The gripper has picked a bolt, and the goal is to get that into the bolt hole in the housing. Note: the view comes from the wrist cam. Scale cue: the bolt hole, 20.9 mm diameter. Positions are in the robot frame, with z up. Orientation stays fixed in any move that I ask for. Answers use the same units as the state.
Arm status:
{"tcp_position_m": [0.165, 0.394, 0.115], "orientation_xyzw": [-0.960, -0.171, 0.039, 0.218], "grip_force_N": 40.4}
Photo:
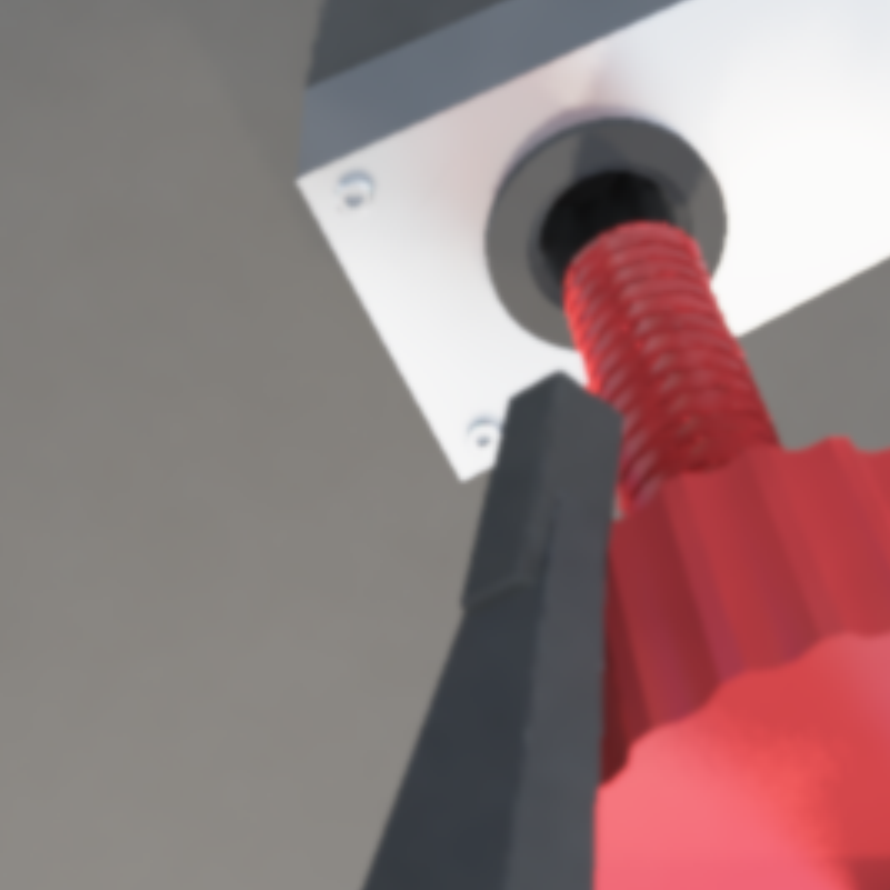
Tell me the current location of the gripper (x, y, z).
[0.165, 0.394, 0.115]
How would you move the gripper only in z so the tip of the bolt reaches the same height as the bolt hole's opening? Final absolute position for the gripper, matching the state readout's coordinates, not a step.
[0.165, 0.394, 0.105]
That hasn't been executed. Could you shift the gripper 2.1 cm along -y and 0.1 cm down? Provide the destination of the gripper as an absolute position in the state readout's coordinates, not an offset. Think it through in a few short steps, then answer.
Now at [0.165, 0.394, 0.115]
Move by [0.000, -0.021, -0.001]
x: 0.165 + 0.000 = 0.165
y: 0.394 - 0.021 = 0.373
z: 0.115 - 0.001 = 0.114
Answer: [0.165, 0.373, 0.114]
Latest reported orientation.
[-0.960, -0.171, 0.039, 0.218]
